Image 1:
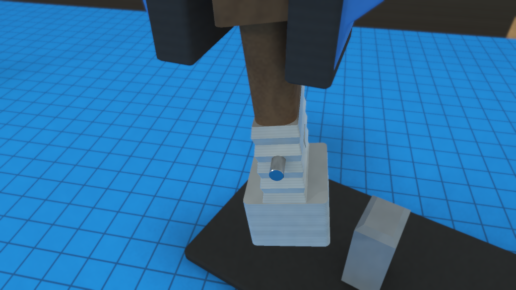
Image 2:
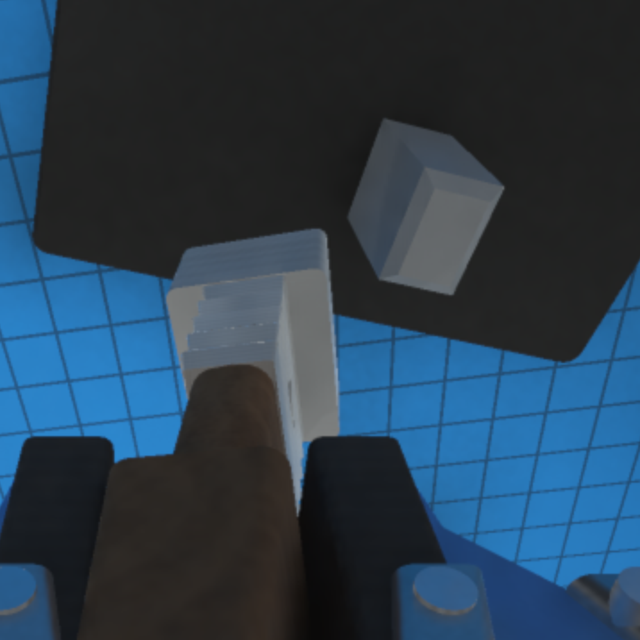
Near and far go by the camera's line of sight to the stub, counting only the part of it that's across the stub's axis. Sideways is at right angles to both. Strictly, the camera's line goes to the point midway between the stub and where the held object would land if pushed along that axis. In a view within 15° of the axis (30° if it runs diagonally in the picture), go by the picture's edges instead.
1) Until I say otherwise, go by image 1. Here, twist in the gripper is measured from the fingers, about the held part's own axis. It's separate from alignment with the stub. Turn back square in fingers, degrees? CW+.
+12°
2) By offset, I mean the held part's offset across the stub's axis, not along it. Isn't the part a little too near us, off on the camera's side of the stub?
Yes
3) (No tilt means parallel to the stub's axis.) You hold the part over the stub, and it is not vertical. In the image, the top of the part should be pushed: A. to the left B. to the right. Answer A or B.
B
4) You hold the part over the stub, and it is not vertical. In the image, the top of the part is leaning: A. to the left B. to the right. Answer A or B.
A
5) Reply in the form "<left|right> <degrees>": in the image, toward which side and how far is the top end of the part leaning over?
left 9
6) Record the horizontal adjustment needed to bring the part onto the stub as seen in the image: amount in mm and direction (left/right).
27 mm right
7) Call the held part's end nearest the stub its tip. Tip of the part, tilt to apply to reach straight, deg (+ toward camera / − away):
-2°
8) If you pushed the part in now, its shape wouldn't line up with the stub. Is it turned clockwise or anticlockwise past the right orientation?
It's turned anticlockwise past it.
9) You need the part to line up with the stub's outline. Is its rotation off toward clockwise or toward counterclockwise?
It's off toward counterclockwise.
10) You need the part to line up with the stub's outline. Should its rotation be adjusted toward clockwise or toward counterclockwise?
It should be adjusted toward clockwise.
